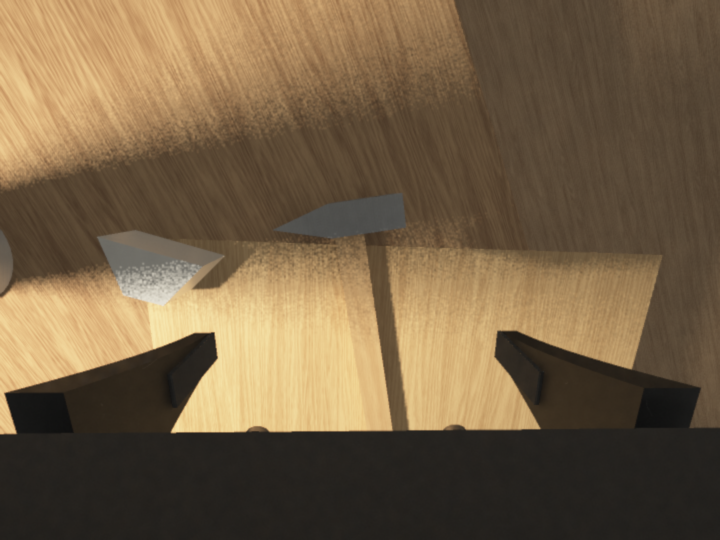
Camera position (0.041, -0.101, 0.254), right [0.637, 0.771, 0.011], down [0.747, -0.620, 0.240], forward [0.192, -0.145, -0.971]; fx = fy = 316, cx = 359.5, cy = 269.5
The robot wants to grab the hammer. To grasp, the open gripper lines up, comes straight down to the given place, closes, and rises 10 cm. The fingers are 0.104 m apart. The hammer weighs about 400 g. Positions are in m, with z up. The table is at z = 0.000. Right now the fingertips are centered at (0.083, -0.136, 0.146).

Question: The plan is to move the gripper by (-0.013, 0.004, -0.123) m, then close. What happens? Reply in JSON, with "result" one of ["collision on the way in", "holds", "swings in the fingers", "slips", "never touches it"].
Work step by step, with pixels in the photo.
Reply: Open fingertips: (279, 250) and (419, 250)
Their height above the table: 0.022 m
Way in: clear.
Between the pads: nothing. They close 0.004 m to the side of it.
Answer: {"result": "never touches it"}

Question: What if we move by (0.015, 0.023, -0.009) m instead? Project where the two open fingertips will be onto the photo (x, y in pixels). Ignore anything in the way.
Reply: (293, 326) and (553, 325)

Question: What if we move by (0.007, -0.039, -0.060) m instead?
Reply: (222, 344) and (401, 343)
